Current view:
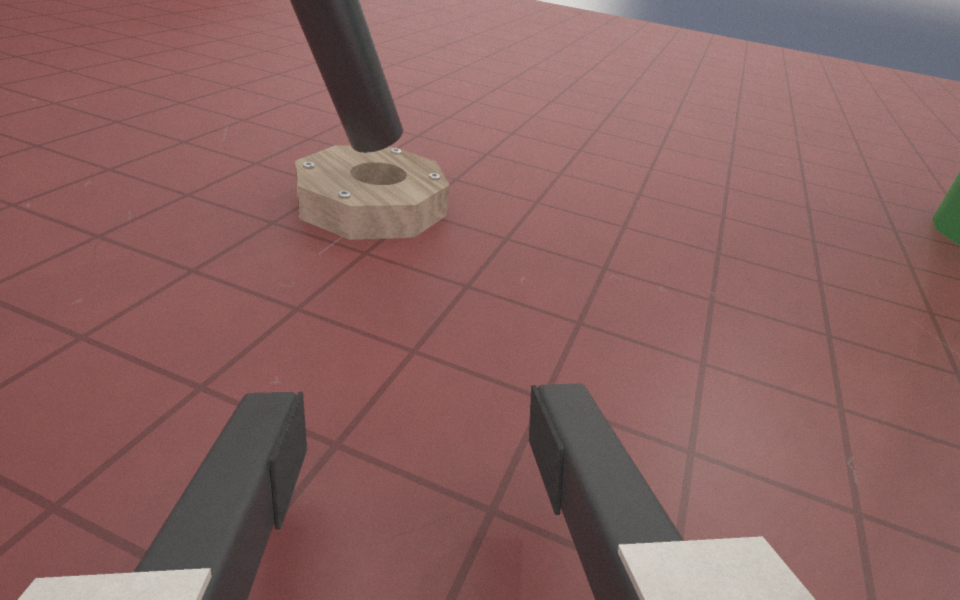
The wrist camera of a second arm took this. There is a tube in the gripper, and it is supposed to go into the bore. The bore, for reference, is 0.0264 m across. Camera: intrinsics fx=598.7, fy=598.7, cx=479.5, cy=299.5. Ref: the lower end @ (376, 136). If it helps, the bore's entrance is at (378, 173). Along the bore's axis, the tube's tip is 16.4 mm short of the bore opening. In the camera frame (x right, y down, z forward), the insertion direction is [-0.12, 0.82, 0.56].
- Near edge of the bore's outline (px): (378, 185)
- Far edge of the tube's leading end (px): (375, 123)
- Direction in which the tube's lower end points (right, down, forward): [0.21, 0.67, 0.71]
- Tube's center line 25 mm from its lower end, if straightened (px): (378, 81)
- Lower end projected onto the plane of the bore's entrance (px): (376, 170)
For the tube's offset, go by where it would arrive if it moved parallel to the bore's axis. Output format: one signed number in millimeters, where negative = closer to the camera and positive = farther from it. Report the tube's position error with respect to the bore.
4
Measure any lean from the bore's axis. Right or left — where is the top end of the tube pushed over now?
It is pushed over to the left.
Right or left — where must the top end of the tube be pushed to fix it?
It must be pushed to the right.
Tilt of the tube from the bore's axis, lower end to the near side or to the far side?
Far side
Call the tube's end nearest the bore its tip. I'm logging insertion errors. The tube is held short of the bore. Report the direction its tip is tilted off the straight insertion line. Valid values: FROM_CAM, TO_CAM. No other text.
FROM_CAM
